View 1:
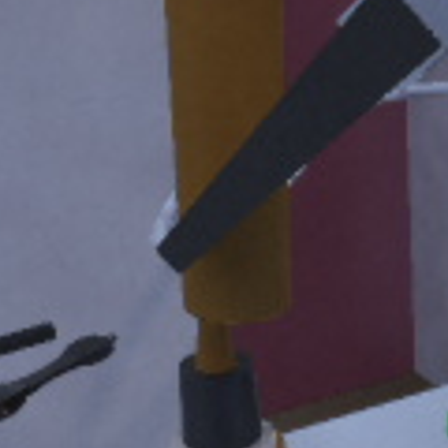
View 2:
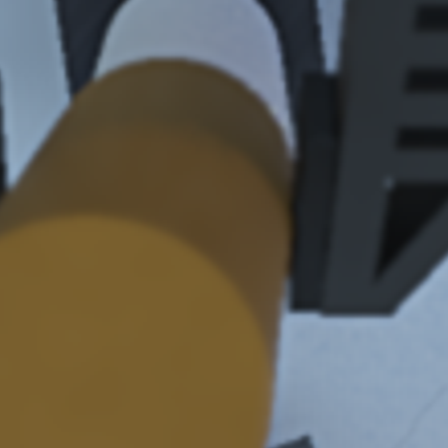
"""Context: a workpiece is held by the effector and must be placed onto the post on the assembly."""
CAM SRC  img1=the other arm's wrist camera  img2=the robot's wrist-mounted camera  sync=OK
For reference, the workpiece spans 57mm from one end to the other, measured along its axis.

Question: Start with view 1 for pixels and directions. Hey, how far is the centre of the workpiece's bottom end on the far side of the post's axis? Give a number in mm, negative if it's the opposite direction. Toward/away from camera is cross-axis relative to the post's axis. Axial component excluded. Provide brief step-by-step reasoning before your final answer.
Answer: View 1: leading end at (237, 303), post at (210, 314)
View 2: leading end at (168, 181), post at (178, 239)
Let g be the gap along the axis, d the offset away from view 1's camera, and s the offset to the right in view 1
s ≈ 4.6 mm
In view 1 it looks 1.4 mm out along the axis: 0.91 g + 0.41 d = 1.4
In view 2 it looks -1.0 mm across the axis (right is positive): -0.85 d - 0.53 s = -1.0
Solving: g = 2.3 mm, d = -1.7 mm
Answer: -1.7
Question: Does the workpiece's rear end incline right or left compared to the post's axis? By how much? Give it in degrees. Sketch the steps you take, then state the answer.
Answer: Leading end at (237, 303)
30 mm back along its center line: (229, 127)
If it were straight, that would be at (222, 130)
The difference has a component of 7.4 px right
At about 6.3 px/mm, that's 7.4 / 6.3 = 1.2 mm
Its rear end leans asin(1.2 / 30) = 2° that way, so its leading end points left
Answer: Right, 2°
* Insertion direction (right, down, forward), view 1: [0.05, 0.86, 0.50]
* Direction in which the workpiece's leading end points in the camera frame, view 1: [0.02, 0.88, 0.47]
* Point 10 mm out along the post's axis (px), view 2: (175, 272)
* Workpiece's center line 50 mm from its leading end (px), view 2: (103, 357)
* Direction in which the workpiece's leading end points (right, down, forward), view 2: [0.08, -0.21, 0.97]
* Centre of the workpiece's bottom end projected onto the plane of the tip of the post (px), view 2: (169, 174)
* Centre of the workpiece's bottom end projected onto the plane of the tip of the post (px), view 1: (238, 316)
